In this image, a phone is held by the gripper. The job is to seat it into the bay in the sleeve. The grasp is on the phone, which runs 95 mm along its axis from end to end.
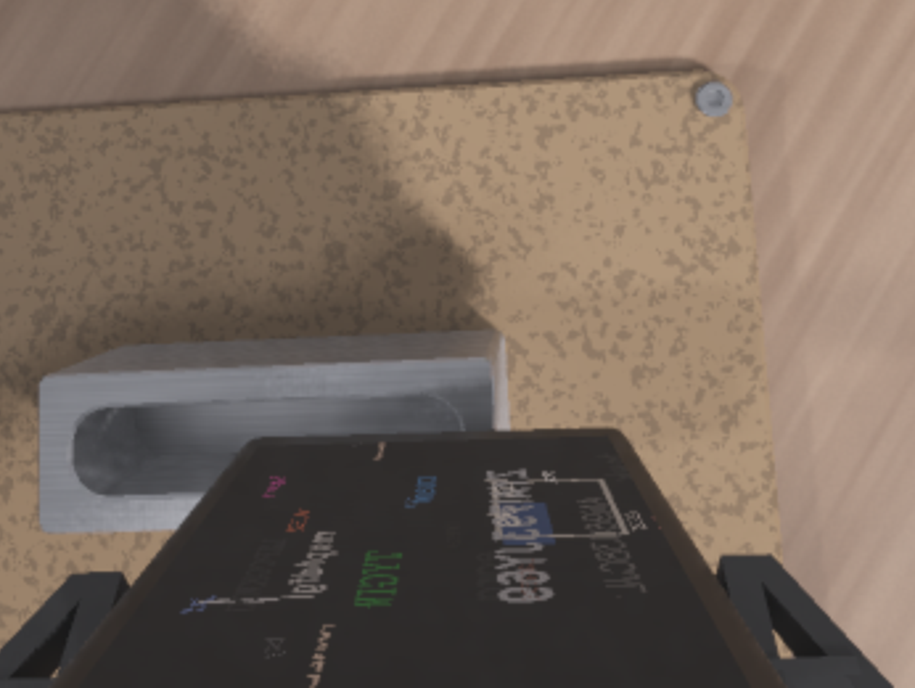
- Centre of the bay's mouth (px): [263, 447]
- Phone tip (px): [435, 460]
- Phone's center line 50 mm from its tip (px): [422, 605]
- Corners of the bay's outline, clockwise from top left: [71, 409], [458, 395], [463, 486], [71, 498]
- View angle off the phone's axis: 15 degrees
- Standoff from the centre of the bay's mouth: 9.4 mm
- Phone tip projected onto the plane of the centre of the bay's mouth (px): [443, 442]
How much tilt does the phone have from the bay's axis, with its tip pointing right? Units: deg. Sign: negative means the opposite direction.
-6
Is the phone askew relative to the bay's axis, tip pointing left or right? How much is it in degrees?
Left, 6 degrees
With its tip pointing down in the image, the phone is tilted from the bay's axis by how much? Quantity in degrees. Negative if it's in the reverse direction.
0
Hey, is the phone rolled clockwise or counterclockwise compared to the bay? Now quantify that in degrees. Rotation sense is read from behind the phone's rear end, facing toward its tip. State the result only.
Clockwise, 2 degrees
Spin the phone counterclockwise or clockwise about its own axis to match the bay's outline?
Counterclockwise
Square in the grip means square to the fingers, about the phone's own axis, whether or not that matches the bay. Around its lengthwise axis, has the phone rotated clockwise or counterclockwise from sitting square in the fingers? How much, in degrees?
0 degrees
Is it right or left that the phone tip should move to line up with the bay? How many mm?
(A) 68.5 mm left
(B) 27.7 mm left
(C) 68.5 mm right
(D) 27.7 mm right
B
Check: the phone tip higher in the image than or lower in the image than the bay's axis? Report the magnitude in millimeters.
Higher, 1.2 mm
